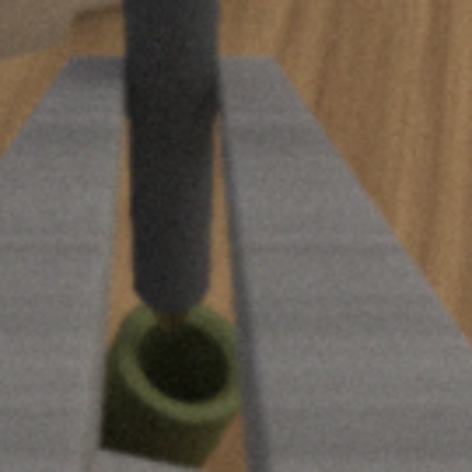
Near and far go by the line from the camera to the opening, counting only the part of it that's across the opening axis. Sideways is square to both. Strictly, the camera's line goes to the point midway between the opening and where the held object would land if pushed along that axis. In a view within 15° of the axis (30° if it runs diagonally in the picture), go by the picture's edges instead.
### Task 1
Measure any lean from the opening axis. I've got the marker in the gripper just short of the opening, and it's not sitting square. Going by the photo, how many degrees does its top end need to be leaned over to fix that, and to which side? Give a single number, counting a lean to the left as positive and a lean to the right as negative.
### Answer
-15.8°
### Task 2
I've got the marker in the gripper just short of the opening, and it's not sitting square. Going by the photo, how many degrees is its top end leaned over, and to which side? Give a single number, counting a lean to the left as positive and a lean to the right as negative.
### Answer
15.8°
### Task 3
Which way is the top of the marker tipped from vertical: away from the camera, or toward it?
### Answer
toward
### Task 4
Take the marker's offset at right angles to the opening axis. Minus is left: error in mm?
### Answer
-3.5 mm
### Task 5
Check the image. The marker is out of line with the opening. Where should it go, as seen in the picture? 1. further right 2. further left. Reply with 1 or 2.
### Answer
1
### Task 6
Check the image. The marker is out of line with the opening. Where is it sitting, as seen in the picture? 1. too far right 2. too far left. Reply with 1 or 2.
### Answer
2
